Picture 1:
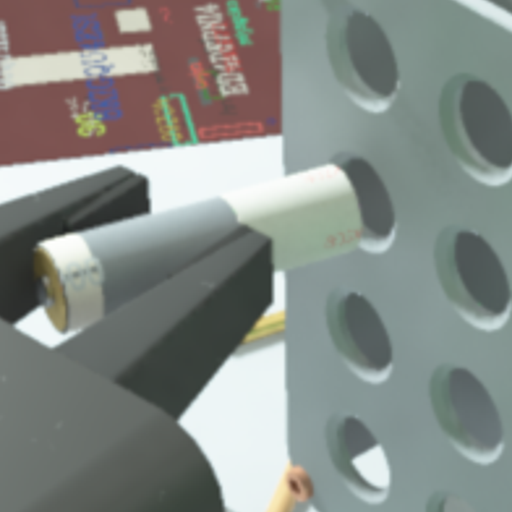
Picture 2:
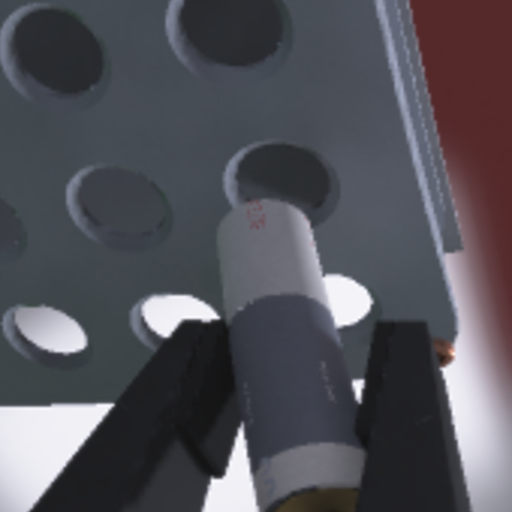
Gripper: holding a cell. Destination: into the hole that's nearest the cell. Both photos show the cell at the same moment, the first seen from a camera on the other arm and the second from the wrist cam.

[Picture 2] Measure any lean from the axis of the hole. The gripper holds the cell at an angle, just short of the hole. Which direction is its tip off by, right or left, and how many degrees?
Left, 11 degrees
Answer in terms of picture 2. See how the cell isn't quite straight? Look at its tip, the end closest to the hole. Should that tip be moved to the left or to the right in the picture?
Right
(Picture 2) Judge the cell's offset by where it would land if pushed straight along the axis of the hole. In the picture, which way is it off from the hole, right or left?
left
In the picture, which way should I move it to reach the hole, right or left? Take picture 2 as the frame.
right
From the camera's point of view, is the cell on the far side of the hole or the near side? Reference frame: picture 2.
The far side
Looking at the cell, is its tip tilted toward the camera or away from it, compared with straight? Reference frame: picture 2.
away
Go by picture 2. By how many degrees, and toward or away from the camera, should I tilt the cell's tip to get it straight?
3 degrees, toward the camera.
